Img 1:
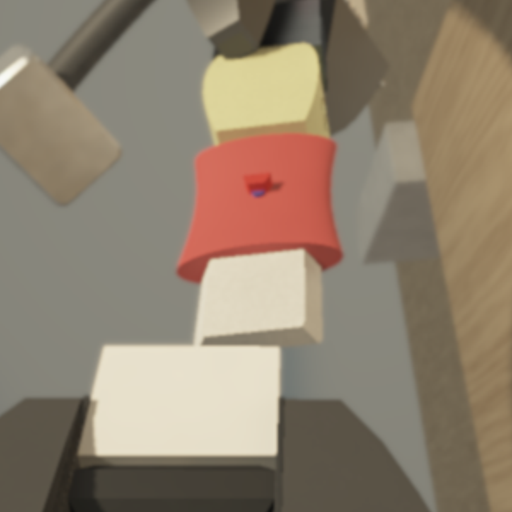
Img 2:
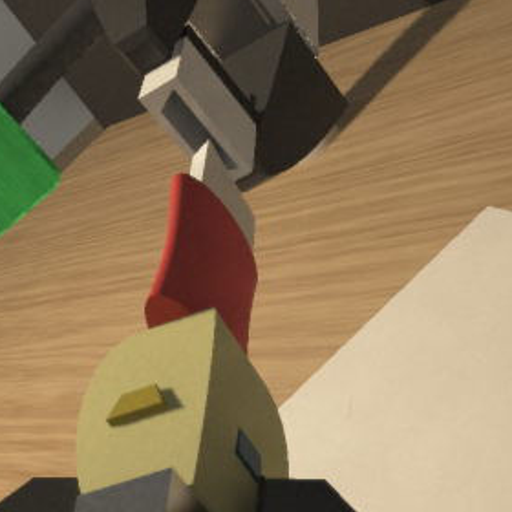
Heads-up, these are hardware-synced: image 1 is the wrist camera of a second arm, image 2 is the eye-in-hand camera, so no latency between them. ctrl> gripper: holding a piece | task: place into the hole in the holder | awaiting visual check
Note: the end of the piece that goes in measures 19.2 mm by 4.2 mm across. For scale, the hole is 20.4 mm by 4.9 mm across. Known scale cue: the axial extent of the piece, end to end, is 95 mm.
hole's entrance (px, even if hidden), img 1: (193, 367)
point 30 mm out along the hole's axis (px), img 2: (177, 237)
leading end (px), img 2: (222, 182)
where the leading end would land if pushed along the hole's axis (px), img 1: (253, 369)
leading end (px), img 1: (254, 340)
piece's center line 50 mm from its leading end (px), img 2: (195, 390)
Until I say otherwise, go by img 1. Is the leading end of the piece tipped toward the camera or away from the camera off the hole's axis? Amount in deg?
0 deg
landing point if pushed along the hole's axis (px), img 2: (224, 166)
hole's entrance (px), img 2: (196, 136)
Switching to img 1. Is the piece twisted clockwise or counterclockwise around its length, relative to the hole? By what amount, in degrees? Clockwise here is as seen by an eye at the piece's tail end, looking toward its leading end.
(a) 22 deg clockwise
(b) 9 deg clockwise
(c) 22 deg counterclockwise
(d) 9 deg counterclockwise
b
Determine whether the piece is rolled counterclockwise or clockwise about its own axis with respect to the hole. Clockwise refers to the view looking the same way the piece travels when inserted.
clockwise
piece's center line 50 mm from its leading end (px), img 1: (266, 137)
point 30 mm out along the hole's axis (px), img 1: (212, 222)
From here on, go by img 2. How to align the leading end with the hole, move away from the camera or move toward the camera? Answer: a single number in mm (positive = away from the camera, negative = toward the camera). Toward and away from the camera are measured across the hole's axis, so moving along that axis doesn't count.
-5.8
